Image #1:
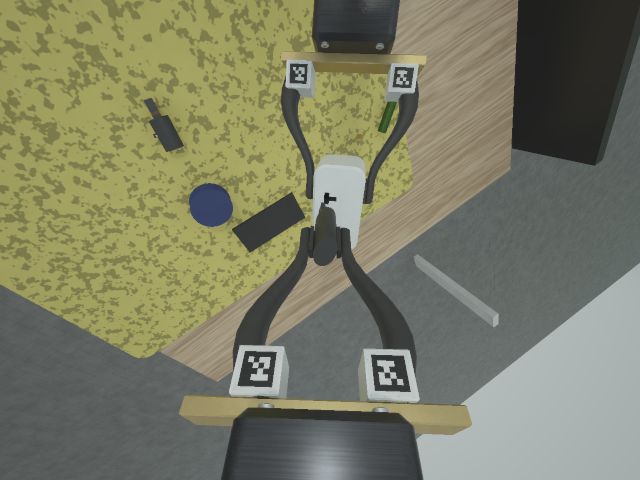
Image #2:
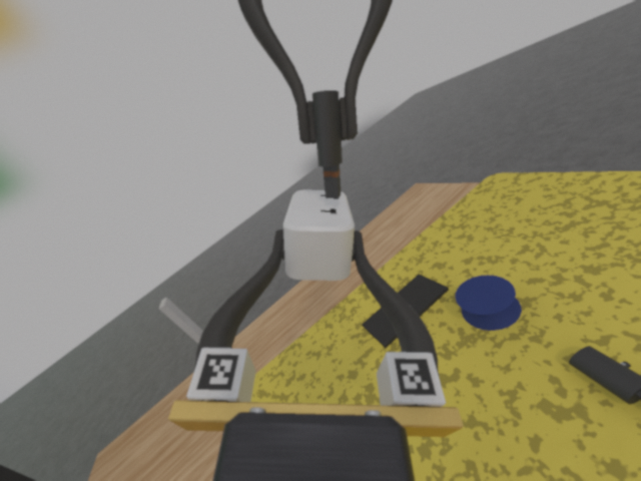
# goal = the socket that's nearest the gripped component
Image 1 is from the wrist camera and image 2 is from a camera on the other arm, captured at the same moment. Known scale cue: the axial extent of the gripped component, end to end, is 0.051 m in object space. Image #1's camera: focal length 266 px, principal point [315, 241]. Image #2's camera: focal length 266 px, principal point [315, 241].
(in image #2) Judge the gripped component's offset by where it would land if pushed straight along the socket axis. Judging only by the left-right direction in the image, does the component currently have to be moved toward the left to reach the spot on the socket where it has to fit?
Yes
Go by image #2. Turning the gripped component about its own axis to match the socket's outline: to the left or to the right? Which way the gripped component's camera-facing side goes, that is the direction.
right
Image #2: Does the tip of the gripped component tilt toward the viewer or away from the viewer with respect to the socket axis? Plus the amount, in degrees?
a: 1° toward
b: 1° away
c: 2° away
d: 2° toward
d
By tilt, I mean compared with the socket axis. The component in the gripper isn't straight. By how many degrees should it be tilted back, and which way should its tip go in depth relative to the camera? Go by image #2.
2°, tip away from the camera
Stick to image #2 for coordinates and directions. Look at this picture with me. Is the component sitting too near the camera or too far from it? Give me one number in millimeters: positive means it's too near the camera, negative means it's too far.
-4.6 mm
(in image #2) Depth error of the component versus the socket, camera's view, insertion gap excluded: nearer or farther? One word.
farther
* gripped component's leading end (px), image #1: [325, 207]
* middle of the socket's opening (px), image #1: [330, 198]
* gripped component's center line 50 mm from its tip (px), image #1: [325, 251]
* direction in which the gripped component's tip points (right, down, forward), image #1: [0.04, -0.57, 0.82]
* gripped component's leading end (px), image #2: [332, 197]
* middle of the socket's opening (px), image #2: [328, 211]
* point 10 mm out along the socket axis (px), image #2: [329, 193]
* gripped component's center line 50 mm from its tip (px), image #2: [325, 94]
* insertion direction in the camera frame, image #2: [-0.01, 0.90, 0.44]
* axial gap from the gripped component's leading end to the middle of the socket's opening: 6.1 mm
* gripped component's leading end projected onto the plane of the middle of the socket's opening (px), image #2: [332, 208]
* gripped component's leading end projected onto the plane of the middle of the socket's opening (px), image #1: [326, 204]
